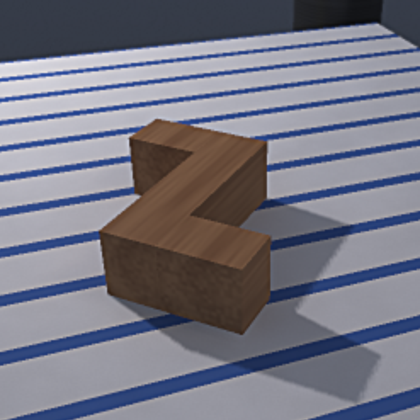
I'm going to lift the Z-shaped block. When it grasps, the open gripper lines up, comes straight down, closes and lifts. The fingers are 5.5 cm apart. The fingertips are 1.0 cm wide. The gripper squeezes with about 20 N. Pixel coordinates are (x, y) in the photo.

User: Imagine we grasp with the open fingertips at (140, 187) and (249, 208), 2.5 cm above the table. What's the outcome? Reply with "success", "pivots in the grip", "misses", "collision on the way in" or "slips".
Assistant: success
